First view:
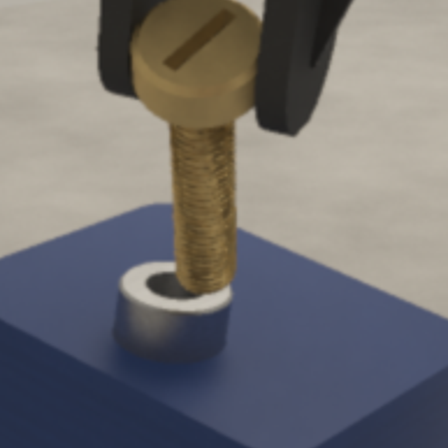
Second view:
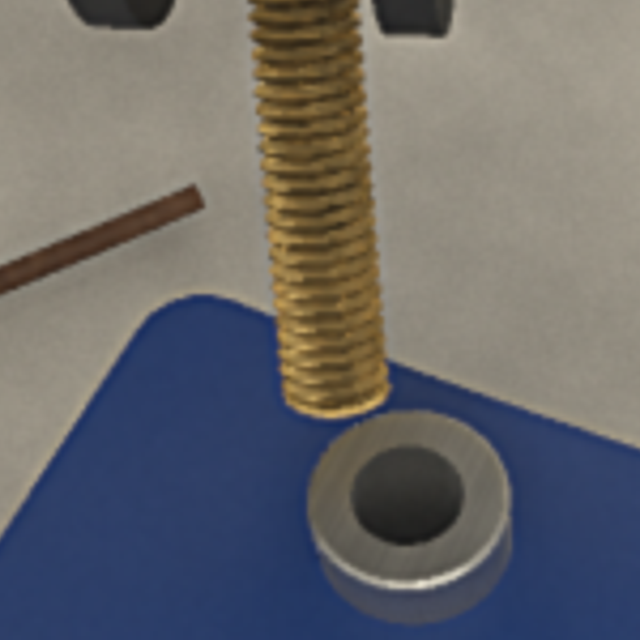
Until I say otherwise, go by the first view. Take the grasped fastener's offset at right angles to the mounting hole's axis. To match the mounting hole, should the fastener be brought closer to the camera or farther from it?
Farther

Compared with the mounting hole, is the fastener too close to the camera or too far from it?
Too close

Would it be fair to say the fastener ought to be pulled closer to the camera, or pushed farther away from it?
pushed

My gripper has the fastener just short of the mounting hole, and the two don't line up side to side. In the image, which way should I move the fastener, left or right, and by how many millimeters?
Left, 3.5 mm

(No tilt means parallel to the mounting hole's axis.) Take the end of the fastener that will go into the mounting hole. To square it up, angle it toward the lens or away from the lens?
Toward the lens

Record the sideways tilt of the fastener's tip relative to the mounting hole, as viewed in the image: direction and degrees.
Right, 6°

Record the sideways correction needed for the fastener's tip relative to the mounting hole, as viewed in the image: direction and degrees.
Left, 6°
